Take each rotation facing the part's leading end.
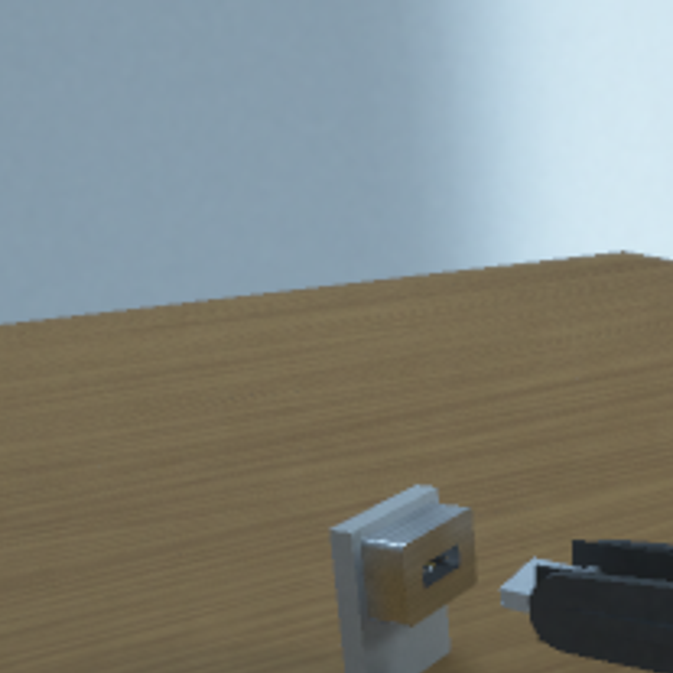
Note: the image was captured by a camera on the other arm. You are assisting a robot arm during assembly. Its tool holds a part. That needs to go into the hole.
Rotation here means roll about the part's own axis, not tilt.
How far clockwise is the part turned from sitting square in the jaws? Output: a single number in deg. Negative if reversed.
9
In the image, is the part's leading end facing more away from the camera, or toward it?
Away
